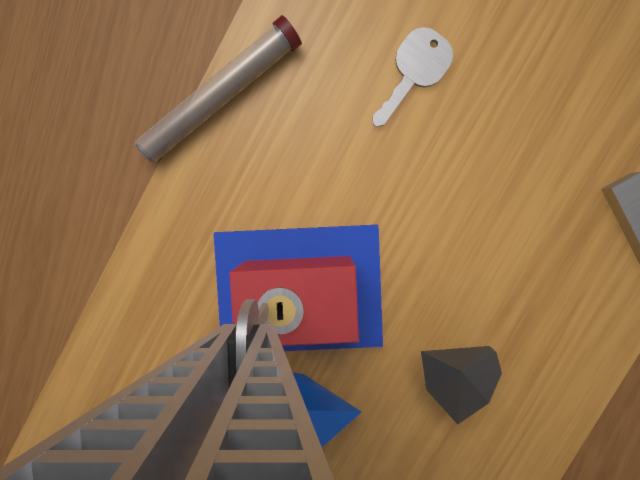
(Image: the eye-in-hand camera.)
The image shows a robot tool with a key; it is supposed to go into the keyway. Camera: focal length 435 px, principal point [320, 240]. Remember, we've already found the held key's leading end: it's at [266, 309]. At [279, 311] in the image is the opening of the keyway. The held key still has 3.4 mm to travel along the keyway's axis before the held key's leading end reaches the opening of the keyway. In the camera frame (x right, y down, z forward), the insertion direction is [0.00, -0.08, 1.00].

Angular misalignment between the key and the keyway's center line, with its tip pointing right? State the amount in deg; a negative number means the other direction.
0

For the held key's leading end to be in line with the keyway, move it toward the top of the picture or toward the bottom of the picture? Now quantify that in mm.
down, 1.5 mm

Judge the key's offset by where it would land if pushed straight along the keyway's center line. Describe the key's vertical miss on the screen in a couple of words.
Too far up

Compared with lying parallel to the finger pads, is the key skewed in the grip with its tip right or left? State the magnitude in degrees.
right, 1°

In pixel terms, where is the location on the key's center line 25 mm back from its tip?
[256, 327]

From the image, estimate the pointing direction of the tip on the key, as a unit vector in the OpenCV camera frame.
[0.01, -0.09, 1.00]

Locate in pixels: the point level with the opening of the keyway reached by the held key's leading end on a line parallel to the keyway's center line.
[267, 307]

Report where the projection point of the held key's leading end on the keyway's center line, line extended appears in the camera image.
[279, 313]
